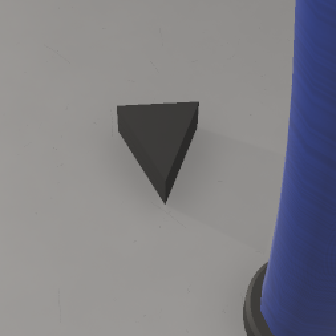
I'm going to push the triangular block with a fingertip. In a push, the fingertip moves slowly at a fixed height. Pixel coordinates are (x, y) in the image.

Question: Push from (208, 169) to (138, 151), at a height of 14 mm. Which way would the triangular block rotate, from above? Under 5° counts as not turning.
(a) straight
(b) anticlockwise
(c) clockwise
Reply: c
